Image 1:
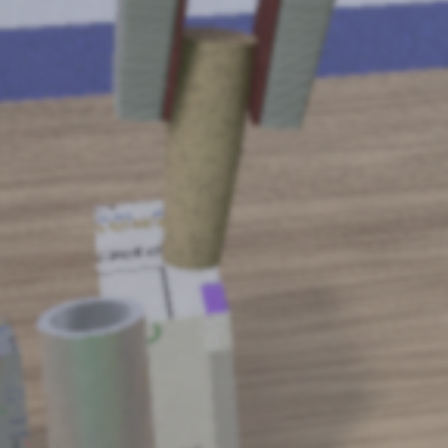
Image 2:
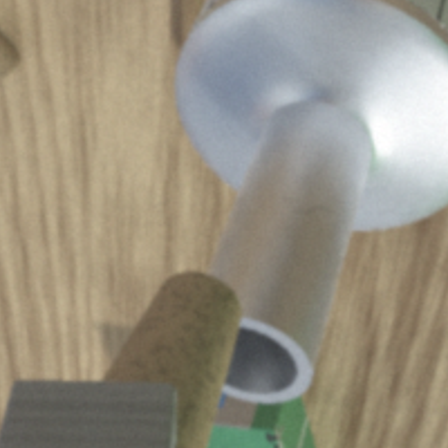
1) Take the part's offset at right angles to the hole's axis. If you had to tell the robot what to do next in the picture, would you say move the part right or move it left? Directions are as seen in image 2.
I'd say move it right.
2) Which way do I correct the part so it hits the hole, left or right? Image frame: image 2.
right
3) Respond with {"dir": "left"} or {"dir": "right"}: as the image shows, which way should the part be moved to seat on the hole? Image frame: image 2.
{"dir": "right"}
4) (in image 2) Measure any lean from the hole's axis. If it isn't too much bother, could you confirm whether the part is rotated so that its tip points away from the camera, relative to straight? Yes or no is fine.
Yes
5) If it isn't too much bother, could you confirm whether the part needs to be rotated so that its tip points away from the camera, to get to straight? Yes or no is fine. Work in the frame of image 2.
No
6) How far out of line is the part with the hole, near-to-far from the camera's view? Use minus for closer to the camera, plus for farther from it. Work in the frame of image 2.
-14.9 mm
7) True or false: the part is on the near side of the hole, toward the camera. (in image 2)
True
